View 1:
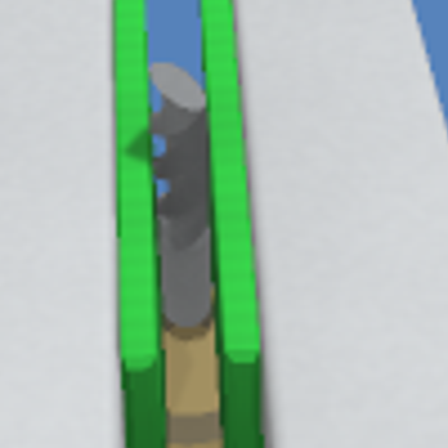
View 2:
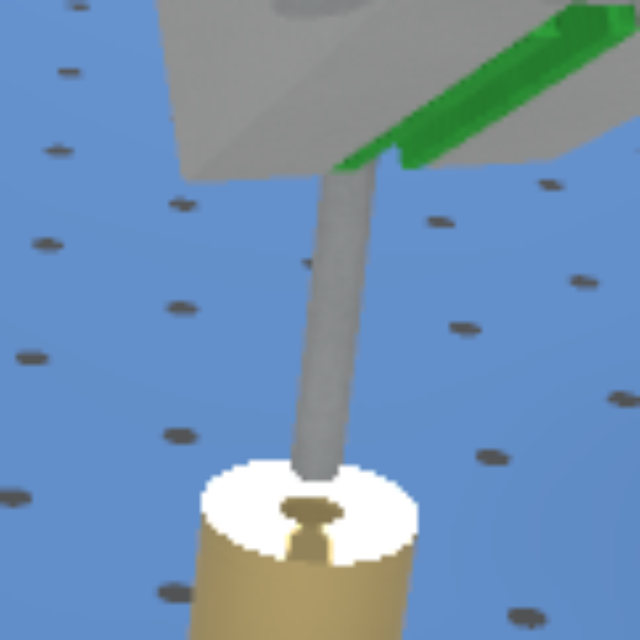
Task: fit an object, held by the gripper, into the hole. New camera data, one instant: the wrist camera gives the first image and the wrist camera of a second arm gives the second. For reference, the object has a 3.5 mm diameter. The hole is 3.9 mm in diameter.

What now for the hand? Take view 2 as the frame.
It's lined up and straight, so push it straight in.
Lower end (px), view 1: [186, 303]
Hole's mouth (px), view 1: [186, 312]
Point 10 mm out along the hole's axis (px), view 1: [185, 282]
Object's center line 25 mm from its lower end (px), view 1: [183, 219]
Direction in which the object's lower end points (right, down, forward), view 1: [-0.02, 0.29, 0.96]
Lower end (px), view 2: [314, 475]
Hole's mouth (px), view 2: [310, 509]
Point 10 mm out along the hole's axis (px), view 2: [326, 374]
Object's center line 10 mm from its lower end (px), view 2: [330, 338]
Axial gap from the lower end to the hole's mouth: 2.5 mm
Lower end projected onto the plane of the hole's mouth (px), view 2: [310, 508]
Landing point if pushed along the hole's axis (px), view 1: [187, 310]
